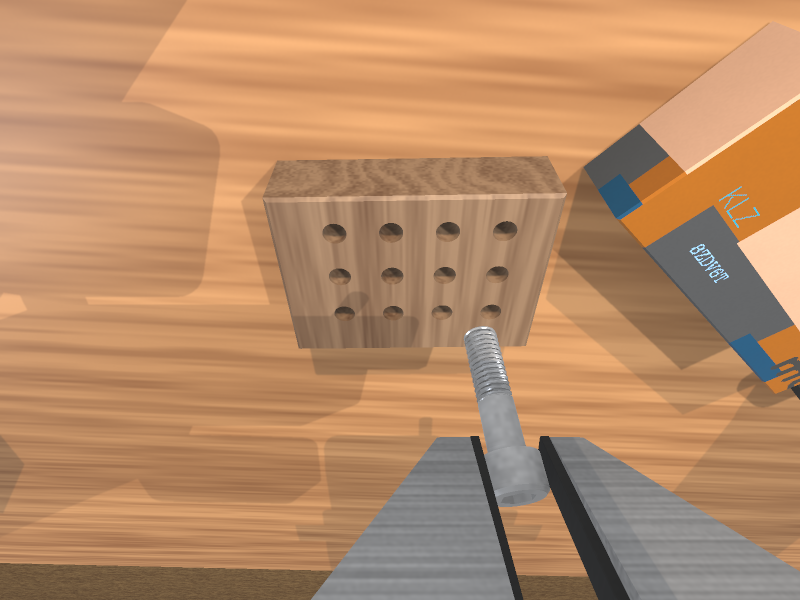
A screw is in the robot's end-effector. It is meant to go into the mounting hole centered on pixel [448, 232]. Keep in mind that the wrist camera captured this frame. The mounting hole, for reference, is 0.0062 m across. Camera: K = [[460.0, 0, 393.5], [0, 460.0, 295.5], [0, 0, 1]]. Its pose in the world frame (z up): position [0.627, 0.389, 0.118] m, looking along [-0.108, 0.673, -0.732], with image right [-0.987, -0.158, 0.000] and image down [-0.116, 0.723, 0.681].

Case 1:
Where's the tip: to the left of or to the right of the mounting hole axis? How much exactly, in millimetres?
right, 3.0 mm

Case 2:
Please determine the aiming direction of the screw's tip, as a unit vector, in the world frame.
[0.10, -0.12, -0.99]

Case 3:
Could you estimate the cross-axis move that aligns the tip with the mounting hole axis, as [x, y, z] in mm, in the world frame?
[0.6, 6.7, 0.0]

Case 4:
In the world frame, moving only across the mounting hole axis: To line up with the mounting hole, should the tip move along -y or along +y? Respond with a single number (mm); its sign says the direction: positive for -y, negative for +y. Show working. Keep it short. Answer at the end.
Move right ≈ -3.0 mm, along [-0.93, -0.37, 0.00]
Move to the far side ≈ 6.0 mm, along [-0.37, 0.93, 0.00]
y: -3.0 × -0.37 + 6.0 × 0.93 = 6.7 mm
Answer: -6.7

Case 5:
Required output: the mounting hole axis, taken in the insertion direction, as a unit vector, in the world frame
[0.00, 0.00, -1.00]

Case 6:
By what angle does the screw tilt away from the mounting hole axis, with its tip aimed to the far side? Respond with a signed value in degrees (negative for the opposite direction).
-8

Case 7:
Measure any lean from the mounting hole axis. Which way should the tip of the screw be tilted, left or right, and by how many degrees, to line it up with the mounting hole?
Right, 3 degrees

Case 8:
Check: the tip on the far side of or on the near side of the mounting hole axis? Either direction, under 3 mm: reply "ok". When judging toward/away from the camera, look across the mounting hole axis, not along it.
near side

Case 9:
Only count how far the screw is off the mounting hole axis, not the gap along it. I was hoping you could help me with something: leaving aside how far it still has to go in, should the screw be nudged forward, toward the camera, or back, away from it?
back
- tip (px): x=479, y=334
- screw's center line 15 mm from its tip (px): x=497, y=411
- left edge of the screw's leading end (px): x=463, y=337
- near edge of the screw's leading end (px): x=478, y=326
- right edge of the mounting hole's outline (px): x=460, y=230
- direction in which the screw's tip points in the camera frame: [-0.08, -0.77, 0.63]
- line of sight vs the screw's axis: 57°
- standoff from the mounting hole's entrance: 41.5 mm
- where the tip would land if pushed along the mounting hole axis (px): x=456, y=210
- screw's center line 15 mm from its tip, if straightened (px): x=492, y=405
